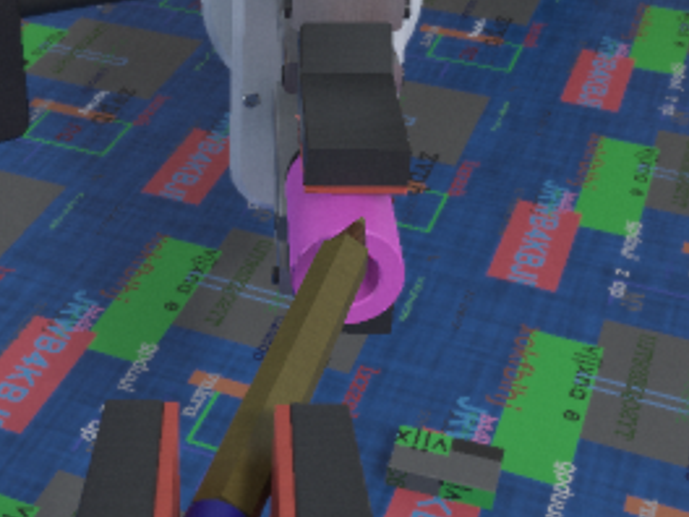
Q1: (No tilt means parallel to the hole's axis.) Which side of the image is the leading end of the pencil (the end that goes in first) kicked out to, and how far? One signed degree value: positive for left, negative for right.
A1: -17°

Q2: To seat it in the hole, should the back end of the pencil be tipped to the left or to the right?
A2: right

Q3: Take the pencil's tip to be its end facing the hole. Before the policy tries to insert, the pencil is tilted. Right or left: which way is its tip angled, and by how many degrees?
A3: Right, 17 degrees

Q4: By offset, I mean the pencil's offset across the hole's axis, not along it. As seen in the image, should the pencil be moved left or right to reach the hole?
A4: Left

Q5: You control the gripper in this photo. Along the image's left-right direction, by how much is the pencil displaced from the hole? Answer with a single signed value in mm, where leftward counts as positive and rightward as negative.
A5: -4 mm

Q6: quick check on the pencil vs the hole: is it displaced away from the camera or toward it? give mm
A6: toward the camera, 18 mm

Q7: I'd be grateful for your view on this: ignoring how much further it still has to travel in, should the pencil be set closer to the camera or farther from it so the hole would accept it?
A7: farther
